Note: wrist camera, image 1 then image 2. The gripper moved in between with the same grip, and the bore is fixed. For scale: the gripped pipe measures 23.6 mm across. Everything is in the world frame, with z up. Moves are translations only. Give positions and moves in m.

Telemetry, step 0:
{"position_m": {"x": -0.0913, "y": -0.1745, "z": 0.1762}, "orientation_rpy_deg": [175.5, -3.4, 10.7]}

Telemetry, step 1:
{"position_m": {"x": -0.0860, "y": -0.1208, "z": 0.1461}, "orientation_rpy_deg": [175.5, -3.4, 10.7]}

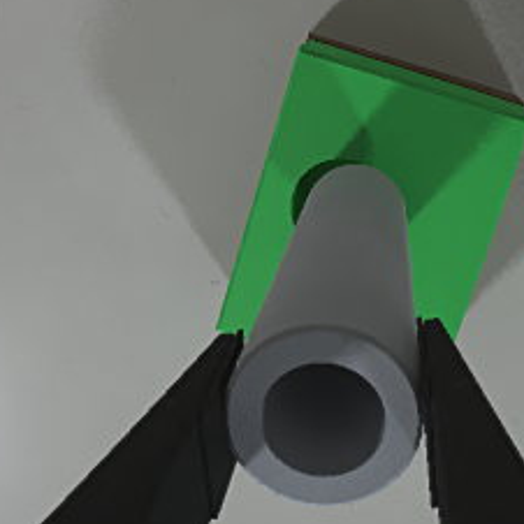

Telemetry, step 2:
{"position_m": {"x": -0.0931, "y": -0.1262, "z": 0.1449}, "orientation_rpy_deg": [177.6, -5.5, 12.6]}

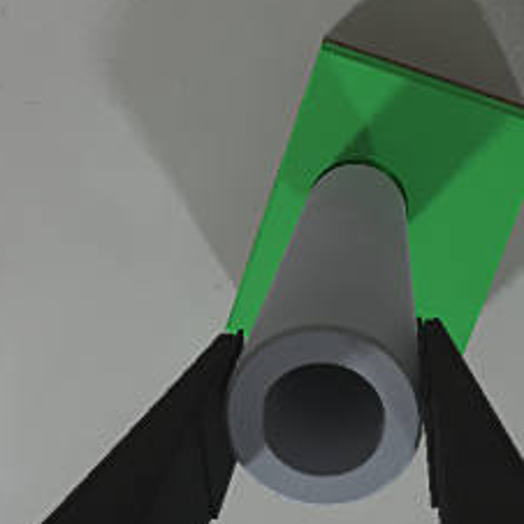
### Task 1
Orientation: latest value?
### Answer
[177.6, -5.5, 12.6]

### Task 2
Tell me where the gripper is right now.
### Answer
{"x": -0.0931, "y": -0.1262, "z": 0.1449}

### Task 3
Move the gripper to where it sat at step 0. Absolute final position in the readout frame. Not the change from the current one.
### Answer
{"x": -0.0913, "y": -0.1745, "z": 0.1762}
